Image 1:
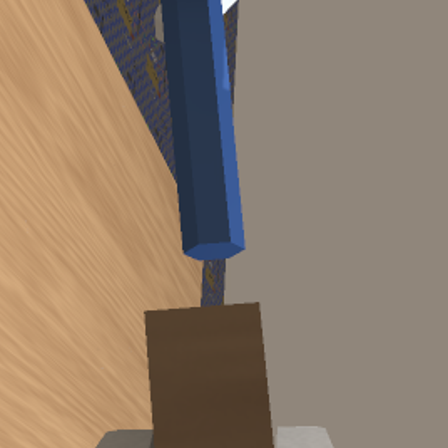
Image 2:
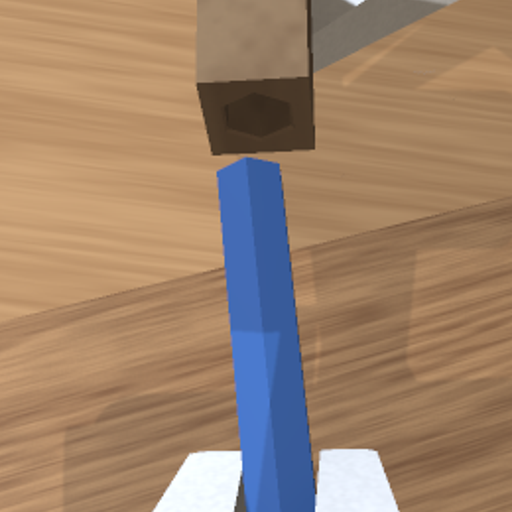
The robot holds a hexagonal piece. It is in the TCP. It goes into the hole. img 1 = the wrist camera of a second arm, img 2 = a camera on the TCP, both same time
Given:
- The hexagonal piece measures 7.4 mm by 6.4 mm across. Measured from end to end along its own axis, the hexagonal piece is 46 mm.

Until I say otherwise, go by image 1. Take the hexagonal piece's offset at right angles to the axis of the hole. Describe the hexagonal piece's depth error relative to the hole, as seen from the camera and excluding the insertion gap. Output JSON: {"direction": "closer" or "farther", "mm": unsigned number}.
{"direction": "farther", "mm": 0.7}

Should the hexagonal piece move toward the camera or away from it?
toward

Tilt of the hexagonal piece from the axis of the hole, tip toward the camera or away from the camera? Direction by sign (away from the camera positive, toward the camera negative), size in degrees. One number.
5

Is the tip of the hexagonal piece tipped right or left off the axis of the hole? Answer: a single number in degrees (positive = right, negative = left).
0

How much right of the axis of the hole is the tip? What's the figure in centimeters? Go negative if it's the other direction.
0.21

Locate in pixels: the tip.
[214, 251]

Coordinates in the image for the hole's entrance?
[202, 322]

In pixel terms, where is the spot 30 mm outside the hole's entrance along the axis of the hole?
[181, 85]

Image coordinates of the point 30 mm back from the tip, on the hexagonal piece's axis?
[192, 11]

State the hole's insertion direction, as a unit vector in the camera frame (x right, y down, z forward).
[0.10, 0.97, -0.21]

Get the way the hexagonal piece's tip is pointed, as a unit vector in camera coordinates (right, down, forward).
[0.09, 0.99, -0.13]

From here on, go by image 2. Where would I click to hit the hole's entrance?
[258, 117]

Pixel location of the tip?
[249, 177]

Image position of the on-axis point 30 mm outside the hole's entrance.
[259, 374]

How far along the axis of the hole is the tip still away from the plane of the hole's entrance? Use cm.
0.88 cm

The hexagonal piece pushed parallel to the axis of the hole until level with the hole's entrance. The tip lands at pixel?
[249, 105]

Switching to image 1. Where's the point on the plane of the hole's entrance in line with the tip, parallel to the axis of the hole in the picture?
[220, 323]

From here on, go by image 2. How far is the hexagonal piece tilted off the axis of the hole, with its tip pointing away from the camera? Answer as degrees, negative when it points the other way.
0
